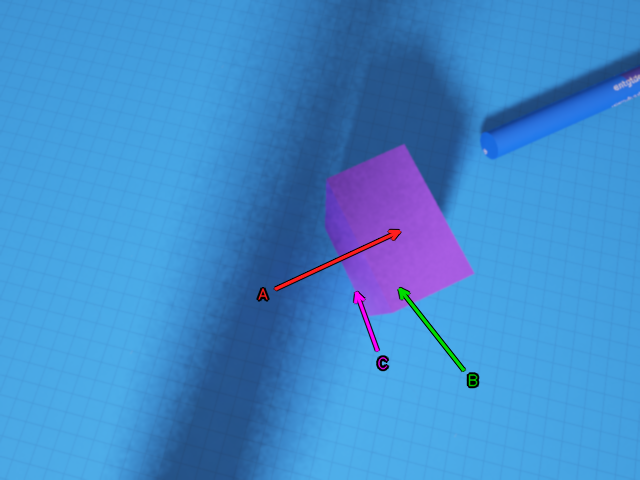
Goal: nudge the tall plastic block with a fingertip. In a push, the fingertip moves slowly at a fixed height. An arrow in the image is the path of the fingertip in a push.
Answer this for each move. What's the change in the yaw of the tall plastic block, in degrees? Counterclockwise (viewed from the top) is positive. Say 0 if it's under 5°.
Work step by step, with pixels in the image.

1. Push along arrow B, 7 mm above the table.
Center of mass: (382, 245)
Path: (463, 369) to (400, 289)
The line of the push goes through the center of mass.
That leaves almost no lever to turn it.
Answer: 0
